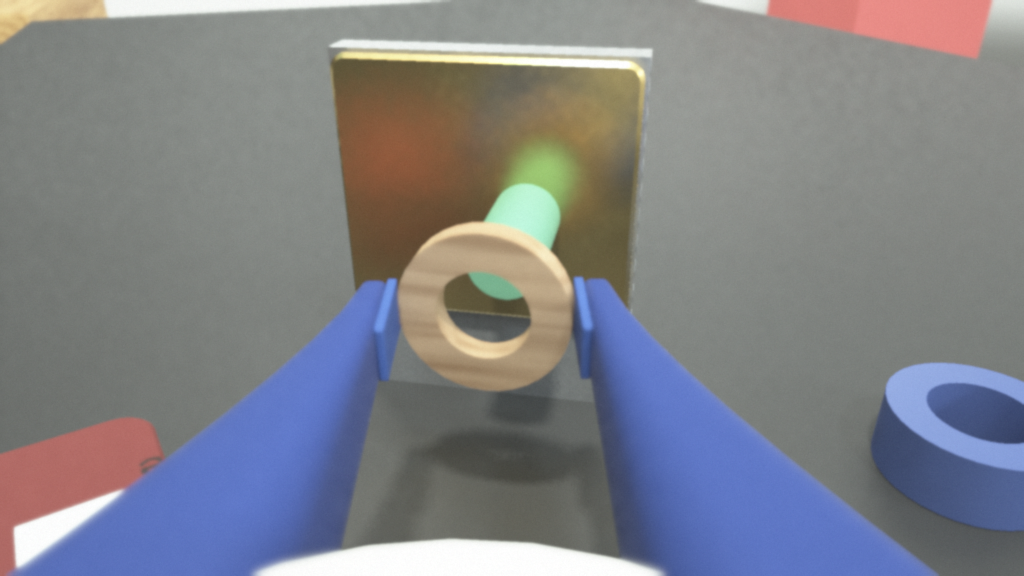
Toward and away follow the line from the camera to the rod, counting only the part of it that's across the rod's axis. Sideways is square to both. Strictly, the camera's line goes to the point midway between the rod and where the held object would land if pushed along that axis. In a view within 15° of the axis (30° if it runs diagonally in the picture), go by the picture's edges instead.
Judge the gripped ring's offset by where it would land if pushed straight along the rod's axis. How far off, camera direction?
2.3 mm too far from the camera.
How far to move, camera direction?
2.3 mm toward the camera.
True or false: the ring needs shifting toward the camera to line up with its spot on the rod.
True
